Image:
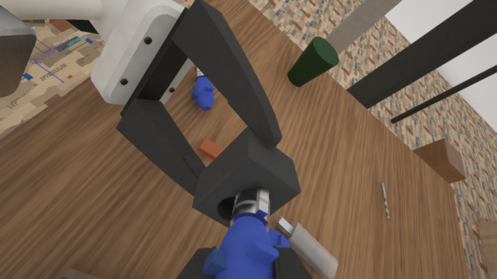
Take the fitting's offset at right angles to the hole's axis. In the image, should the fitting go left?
Yes
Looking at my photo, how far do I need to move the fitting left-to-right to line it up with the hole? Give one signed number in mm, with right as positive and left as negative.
-9.6 mm
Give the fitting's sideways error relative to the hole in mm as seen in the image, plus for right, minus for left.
+9.6 mm
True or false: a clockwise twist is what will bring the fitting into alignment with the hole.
True
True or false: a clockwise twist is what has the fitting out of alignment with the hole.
False
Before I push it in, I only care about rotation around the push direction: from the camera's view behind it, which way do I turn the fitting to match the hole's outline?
Clockwise
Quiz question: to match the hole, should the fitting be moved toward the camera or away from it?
Away from it
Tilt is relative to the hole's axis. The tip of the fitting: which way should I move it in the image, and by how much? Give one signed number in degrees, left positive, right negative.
6°
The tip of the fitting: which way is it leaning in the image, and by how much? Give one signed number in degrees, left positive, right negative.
-6°
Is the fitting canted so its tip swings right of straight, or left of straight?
Right
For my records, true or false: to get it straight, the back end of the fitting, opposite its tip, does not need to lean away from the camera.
False
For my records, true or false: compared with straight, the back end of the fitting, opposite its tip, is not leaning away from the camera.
True
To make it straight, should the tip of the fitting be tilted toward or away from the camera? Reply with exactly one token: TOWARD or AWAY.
TOWARD
